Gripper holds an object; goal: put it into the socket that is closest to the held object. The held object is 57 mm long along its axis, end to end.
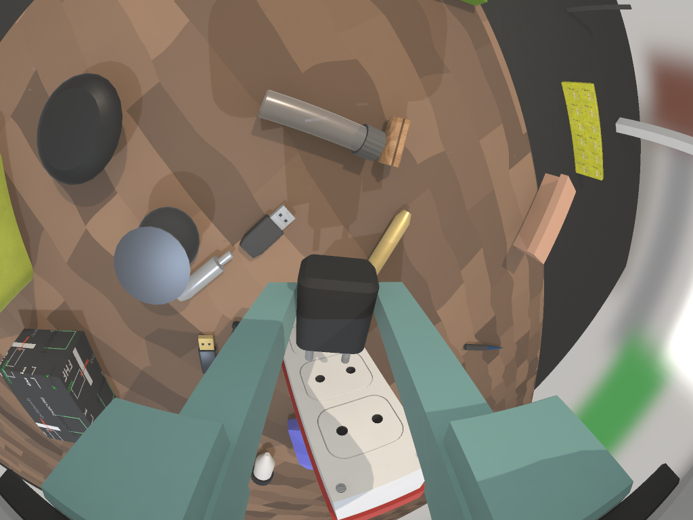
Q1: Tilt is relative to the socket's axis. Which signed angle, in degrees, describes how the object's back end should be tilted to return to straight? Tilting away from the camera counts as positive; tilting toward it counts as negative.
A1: +5°
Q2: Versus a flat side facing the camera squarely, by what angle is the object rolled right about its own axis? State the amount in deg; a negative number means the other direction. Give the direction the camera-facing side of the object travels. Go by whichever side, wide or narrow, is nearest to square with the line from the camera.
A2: 5
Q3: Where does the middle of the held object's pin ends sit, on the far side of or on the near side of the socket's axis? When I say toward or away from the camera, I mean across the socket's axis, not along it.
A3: Near side
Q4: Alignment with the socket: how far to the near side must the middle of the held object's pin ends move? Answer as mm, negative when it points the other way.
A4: -5.3
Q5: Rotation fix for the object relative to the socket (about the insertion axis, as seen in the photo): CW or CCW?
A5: CCW
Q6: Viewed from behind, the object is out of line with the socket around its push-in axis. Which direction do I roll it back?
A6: Counterclockwise
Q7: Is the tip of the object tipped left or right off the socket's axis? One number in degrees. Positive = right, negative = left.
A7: -8
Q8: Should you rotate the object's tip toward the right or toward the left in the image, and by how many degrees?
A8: Toward the right, 8°
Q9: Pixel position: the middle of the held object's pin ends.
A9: [327, 359]
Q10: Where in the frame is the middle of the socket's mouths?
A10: [335, 374]
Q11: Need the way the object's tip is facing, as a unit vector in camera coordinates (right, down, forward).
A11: [-0.12, 0.85, 0.51]
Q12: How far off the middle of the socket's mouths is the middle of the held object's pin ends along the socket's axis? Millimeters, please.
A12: 18.7 mm
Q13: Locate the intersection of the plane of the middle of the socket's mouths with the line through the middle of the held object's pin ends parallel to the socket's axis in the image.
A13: [329, 381]
